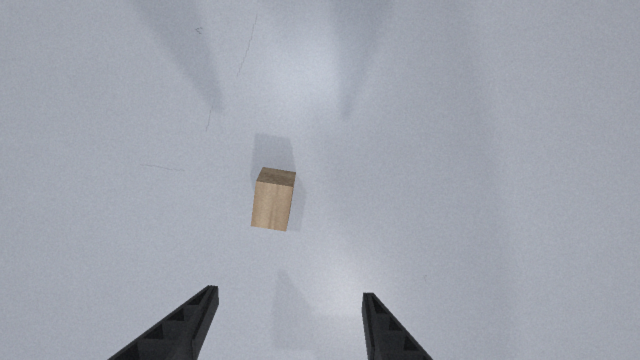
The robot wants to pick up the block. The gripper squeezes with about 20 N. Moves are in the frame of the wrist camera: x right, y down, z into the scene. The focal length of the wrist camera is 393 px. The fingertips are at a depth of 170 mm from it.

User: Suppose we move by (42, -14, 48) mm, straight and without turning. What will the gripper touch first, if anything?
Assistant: Nothing
